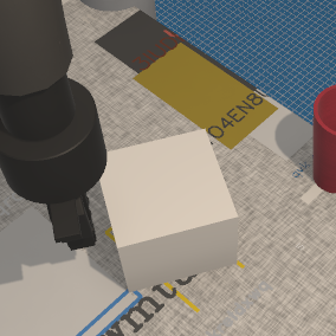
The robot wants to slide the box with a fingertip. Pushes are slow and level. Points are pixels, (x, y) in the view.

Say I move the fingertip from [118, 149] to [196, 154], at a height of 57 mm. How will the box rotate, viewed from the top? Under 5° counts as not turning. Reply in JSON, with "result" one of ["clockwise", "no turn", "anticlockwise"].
{"result": "clockwise"}

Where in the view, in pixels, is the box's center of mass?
[166, 210]
